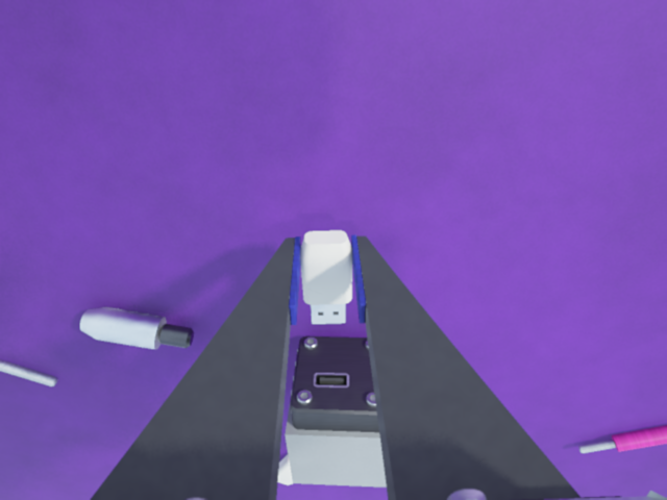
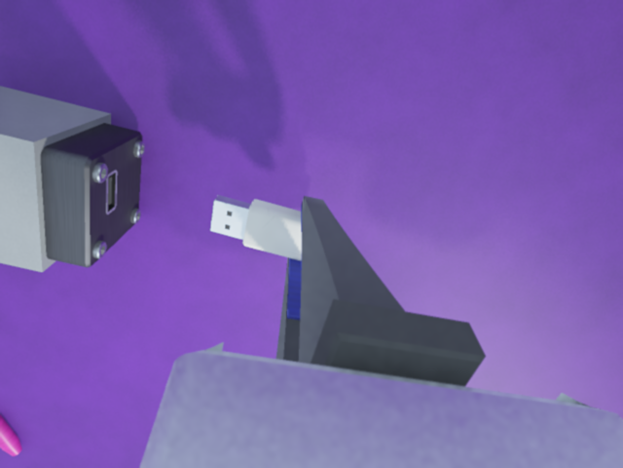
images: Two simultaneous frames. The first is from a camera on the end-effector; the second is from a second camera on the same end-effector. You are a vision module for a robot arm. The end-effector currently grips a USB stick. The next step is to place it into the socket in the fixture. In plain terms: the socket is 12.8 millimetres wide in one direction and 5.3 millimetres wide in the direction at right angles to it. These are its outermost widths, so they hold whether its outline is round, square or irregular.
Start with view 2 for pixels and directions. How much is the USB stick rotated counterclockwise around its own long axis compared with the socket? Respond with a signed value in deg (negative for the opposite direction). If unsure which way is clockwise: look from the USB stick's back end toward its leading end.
4
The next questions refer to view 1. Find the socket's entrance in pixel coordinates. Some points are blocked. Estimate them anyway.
[331, 380]
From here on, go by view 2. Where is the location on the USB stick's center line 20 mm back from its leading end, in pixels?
[271, 228]
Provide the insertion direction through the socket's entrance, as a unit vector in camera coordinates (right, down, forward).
[-0.97, -0.23, -0.07]
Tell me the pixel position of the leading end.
[214, 212]
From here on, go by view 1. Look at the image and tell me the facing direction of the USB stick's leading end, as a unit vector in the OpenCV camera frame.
[0.02, 0.76, 0.65]
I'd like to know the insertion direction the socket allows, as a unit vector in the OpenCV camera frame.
[0.02, 0.80, 0.61]
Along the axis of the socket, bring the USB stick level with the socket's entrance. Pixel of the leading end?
[330, 376]
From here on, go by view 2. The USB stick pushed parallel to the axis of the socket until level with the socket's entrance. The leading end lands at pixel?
[114, 189]
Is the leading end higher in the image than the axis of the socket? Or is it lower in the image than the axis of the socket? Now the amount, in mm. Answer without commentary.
1 mm higher
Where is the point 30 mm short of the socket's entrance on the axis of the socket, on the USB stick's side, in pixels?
[201, 213]
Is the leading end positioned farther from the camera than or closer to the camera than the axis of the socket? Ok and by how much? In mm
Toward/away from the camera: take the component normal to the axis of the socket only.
1 mm farther
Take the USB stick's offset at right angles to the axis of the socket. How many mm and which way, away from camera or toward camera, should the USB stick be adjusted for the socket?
1 mm toward the camera.
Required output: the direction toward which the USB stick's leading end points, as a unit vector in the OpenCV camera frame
[-0.97, -0.26, -0.01]
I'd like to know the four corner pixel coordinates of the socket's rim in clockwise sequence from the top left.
[107, 176], [115, 171], [115, 206], [107, 212]
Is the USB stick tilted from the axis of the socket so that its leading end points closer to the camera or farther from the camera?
Farther
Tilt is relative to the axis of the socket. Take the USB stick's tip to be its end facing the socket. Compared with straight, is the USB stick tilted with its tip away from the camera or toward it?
It's tilted with its tip away from the camera.
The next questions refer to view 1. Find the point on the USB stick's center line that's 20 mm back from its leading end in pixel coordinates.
[327, 280]
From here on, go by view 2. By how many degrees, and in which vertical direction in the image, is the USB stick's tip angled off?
2° up
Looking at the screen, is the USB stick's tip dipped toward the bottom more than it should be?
No
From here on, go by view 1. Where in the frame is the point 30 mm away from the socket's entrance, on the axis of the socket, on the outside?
[329, 329]
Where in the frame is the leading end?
[328, 319]
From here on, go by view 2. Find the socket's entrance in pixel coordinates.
[111, 192]
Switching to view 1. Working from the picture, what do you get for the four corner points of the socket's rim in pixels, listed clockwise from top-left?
[316, 374], [347, 375], [346, 386], [315, 385]
